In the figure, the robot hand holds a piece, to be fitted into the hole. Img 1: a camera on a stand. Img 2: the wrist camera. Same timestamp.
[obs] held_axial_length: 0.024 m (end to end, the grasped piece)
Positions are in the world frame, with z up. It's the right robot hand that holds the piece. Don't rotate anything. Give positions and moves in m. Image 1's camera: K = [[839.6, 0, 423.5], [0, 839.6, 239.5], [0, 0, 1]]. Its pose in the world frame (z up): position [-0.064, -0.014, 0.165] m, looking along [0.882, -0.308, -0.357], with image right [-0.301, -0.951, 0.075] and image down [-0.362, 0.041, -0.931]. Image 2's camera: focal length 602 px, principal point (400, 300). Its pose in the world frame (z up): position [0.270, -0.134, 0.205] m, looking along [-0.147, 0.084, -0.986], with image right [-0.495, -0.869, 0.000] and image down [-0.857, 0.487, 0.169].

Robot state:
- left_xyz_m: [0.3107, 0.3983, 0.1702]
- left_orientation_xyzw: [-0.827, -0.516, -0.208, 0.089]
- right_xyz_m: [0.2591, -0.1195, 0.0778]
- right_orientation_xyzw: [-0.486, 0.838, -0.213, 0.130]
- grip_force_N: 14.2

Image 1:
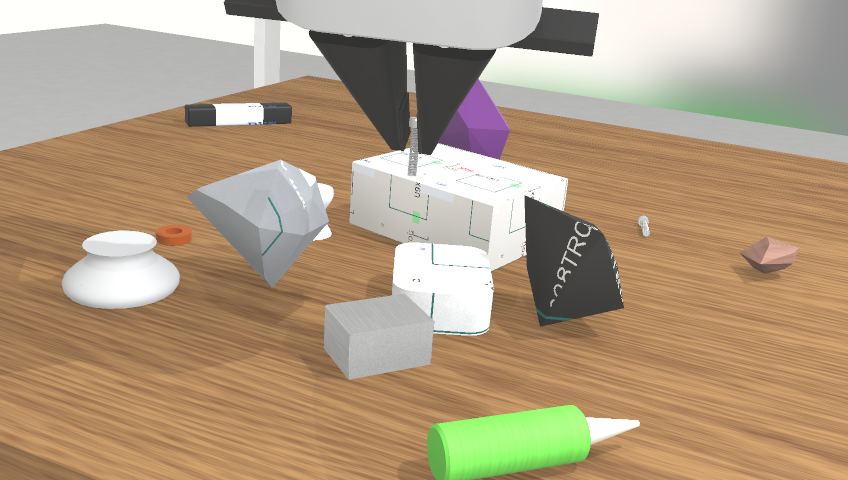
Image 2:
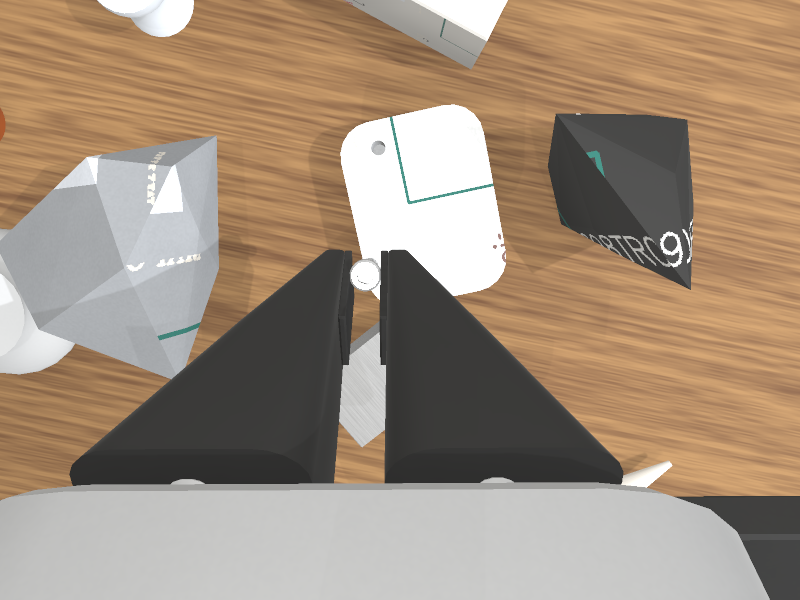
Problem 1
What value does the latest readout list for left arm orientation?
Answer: [-0.827, -0.516, -0.208, 0.089]
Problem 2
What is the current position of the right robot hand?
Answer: [0.2591, -0.1195, 0.0778]
